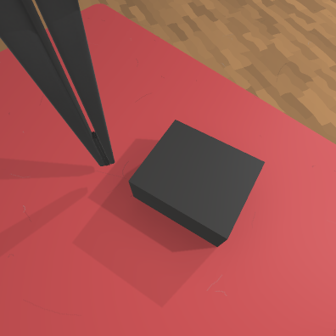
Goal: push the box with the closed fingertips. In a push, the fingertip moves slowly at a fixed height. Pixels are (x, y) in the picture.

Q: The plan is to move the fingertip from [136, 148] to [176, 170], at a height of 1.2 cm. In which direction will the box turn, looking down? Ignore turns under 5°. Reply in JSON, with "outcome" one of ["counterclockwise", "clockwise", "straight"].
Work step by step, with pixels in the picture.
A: In the picture, it goes mostly right.
The center of mass is at [195, 180].
The push's line passes through the center of mass.
Pushing right, through the center of mass, slides it with almost no turn.
Answer: {"outcome": "straight"}
